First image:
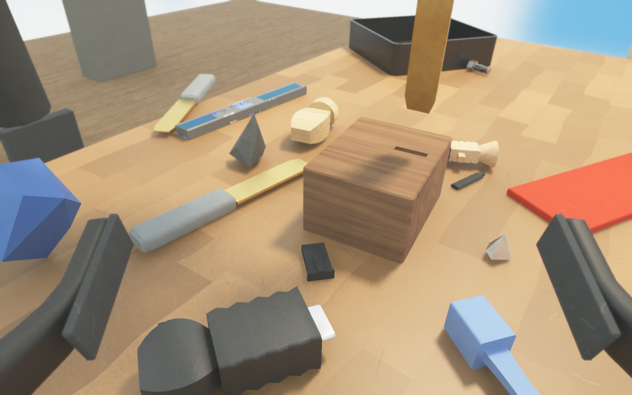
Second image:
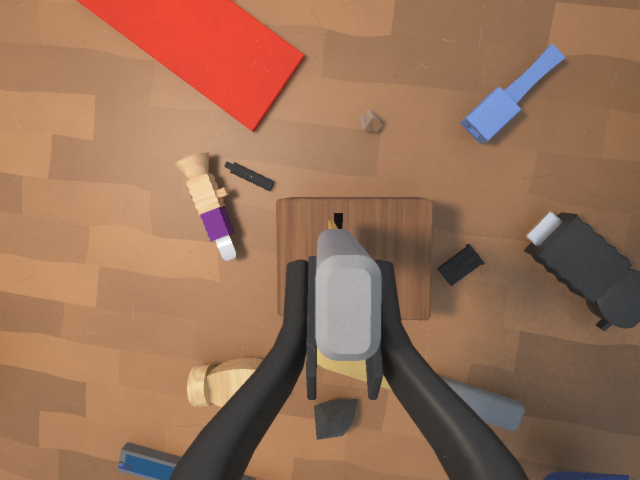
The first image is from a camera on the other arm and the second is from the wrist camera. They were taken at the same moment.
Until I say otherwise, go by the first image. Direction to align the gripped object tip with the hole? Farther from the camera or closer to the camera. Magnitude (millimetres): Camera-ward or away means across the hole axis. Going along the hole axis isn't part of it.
Closer, 2.3 mm
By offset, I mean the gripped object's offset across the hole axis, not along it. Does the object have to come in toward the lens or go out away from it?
in
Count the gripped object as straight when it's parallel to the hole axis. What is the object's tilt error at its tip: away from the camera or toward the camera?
The tip is off by 6° away from the camera.
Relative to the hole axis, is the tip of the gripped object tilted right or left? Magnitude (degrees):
0 deg
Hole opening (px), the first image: [410, 151]
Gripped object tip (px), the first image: [418, 110]
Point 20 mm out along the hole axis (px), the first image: [415, 120]
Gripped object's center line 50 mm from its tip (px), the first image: [432, 21]
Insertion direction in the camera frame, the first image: [-0.02, 0.83, 0.56]
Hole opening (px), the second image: [338, 231]
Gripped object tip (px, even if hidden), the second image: [330, 237]
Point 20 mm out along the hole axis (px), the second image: [335, 236]
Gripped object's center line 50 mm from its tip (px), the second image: [333, 250]
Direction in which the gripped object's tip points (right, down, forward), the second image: [0.00, -0.10, 1.00]
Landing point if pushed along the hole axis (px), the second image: [333, 232]
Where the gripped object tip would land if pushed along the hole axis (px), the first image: [411, 149]
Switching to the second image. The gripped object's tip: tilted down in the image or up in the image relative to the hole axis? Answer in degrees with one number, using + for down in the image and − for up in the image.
1
